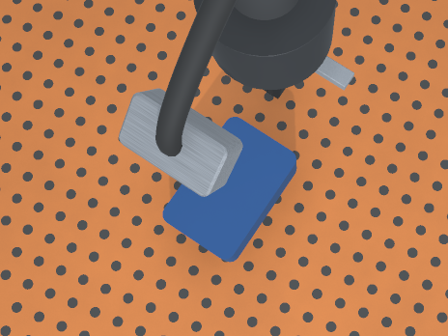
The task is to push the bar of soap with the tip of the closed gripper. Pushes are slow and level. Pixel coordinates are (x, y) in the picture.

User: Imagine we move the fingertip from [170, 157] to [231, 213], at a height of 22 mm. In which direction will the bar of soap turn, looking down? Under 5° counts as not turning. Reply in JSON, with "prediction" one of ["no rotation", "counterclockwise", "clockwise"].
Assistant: {"prediction": "counterclockwise"}
